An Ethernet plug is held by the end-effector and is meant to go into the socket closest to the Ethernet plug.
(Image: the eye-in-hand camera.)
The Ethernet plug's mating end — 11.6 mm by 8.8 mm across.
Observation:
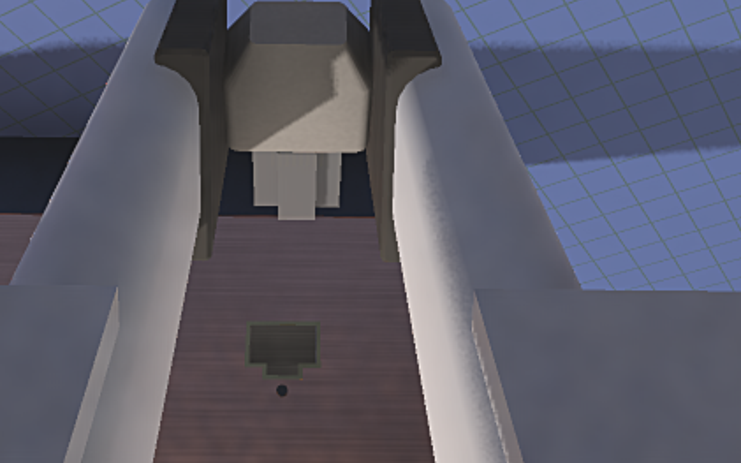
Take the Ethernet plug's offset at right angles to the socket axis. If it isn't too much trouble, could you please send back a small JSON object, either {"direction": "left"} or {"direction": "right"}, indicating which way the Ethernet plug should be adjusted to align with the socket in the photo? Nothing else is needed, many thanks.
{"direction": "left"}

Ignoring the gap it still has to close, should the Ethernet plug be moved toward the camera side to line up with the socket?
No
